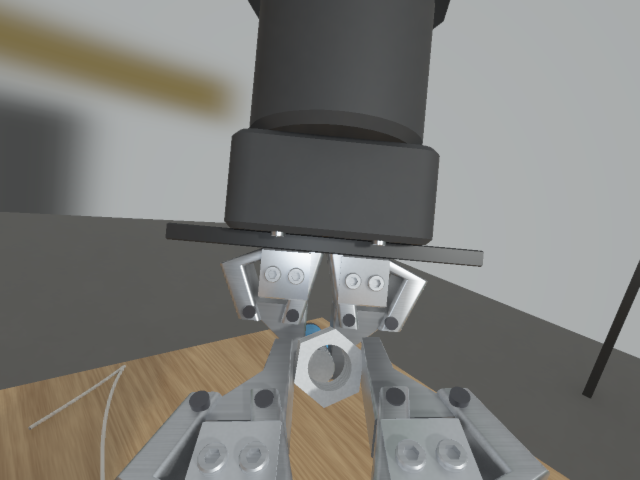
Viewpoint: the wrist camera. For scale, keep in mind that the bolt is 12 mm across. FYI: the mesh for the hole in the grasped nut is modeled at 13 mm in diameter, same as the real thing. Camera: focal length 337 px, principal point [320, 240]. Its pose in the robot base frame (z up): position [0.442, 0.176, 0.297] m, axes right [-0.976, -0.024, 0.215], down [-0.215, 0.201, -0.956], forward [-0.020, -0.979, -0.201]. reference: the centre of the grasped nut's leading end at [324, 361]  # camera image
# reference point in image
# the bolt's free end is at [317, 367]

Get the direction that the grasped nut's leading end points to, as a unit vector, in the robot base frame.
[0.07, -0.92, -0.39]
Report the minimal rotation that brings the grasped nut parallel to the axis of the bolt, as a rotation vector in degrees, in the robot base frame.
[-1, 2, -4]
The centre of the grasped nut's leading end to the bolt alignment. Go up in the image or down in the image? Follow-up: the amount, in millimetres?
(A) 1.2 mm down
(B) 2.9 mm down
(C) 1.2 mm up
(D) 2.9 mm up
B
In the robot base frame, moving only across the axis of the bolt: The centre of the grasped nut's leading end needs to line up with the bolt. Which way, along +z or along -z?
-z
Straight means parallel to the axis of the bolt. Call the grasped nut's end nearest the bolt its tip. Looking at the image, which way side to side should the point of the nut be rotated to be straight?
Right
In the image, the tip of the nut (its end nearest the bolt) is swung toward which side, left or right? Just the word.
left
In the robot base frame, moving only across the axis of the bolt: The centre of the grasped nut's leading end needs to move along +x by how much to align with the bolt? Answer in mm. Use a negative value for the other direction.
1.5
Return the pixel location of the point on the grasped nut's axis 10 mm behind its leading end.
[329, 367]
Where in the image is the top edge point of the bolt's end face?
[317, 349]
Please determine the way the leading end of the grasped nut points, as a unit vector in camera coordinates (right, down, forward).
[-0.13, 0.17, 0.98]
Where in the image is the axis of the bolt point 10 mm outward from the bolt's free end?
[319, 374]
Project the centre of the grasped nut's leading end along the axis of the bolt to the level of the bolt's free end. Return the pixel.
[323, 358]
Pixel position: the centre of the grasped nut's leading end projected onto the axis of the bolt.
[318, 370]
